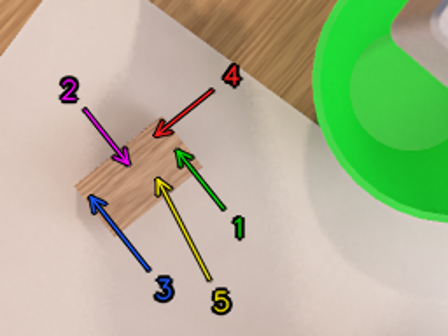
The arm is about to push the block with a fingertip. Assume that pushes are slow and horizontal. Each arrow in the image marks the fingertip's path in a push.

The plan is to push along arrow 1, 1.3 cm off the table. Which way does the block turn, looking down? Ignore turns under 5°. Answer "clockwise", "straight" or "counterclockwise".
counterclockwise
